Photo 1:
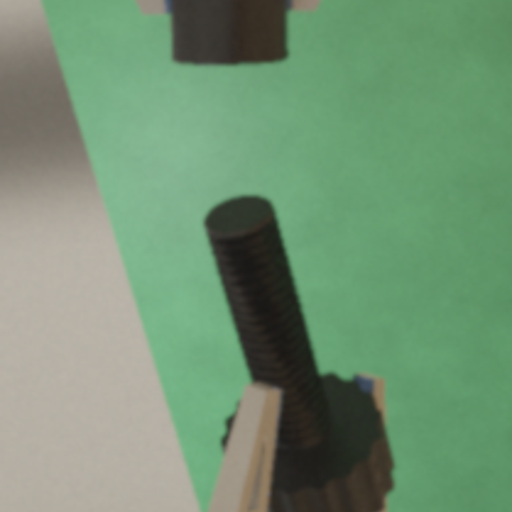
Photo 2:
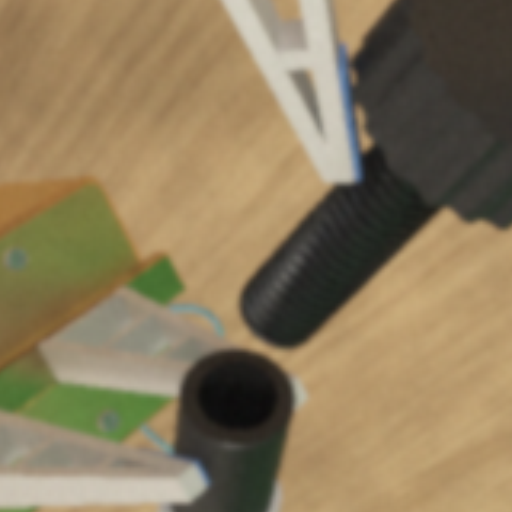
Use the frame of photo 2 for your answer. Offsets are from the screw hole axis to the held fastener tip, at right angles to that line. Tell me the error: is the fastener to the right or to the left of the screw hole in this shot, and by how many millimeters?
To the right, 3 millimeters
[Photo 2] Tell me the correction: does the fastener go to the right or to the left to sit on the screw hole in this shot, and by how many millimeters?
To the left, 3 millimeters
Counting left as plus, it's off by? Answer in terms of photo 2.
-3 mm
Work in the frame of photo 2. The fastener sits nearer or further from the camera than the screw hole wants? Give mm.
Nearer, 1 mm.
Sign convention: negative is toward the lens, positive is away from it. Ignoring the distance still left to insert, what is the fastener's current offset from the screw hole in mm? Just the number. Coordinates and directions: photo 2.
-1
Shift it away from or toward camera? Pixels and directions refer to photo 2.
Away
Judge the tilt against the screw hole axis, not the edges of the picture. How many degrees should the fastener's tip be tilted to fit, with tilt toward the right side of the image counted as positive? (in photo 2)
21°
